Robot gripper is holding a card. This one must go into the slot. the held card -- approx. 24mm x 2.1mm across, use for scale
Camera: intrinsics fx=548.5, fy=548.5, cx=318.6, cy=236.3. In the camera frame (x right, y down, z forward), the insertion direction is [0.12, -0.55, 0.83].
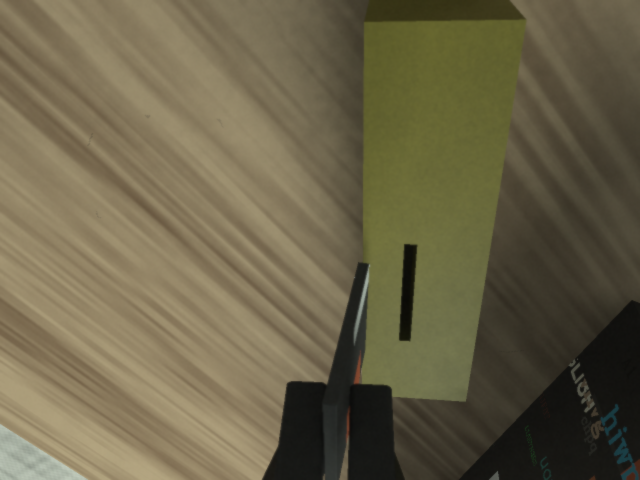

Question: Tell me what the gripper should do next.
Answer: Swing the card's tail end 6 deg right and 4 deg towards the camera, pivoting on its leading end. Shift the card 8.8 mm right and 3.0 mm towards the camera. Then push it straight in.

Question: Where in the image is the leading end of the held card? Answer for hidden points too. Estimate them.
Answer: (362, 308)

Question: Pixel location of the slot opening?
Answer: (407, 295)

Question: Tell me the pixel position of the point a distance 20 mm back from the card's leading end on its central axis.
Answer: (344, 389)

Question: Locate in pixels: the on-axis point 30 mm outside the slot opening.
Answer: (410, 422)

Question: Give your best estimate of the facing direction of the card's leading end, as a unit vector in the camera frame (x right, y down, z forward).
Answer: [0.22, -0.59, 0.78]

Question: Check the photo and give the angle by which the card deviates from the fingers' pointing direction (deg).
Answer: 9 deg

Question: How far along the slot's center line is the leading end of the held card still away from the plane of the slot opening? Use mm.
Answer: 1.0 mm

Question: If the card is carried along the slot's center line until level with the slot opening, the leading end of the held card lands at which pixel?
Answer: (362, 305)

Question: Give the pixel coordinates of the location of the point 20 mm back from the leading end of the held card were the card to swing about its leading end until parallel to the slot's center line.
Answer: (355, 385)
